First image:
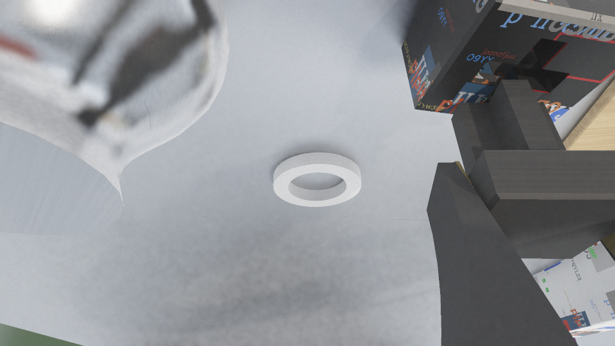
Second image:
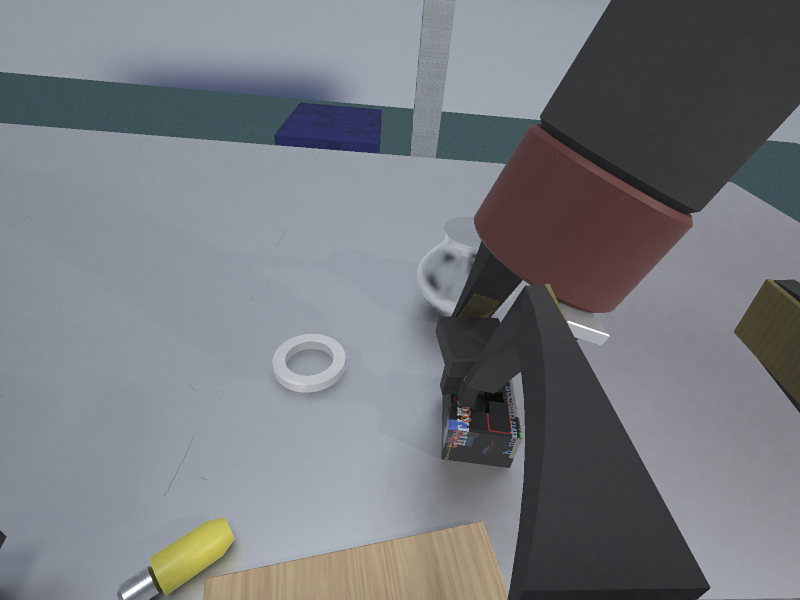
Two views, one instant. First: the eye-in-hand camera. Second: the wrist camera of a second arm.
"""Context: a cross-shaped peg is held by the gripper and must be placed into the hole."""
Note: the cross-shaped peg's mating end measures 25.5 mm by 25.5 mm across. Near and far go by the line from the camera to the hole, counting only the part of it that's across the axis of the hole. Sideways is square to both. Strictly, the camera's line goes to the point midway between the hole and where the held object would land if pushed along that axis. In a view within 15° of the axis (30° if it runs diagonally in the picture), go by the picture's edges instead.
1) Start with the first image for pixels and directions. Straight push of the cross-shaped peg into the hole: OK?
Not yet. Swing the cross-shaped peg's rear end 3 degrees farther from the camera, pivoting on its tip. Twist it 13 degrees clockwise, as seen from its rear end. Move the cross-shaped peg 9 mm right and 8 mm closer to the camera. Then slide it straight in.

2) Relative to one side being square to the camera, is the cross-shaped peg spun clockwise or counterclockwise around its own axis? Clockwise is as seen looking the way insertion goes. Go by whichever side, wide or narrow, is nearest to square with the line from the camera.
clockwise
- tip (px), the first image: (496, 111)
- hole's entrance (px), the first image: (520, 77)
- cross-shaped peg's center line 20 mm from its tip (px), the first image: (515, 163)
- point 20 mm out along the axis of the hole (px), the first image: (544, 133)
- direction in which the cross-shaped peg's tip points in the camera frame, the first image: [0.02, -0.83, 0.56]
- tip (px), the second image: (461, 389)
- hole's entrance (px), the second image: (481, 394)
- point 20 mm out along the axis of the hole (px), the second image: (488, 371)
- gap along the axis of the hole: 2 mm
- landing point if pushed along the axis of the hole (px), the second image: (461, 392)
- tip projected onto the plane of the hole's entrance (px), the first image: (494, 105)

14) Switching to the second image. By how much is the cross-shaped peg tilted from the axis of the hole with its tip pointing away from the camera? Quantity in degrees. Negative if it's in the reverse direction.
-3

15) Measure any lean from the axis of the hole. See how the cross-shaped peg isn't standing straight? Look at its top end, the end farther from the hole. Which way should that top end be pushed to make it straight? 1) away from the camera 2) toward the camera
2
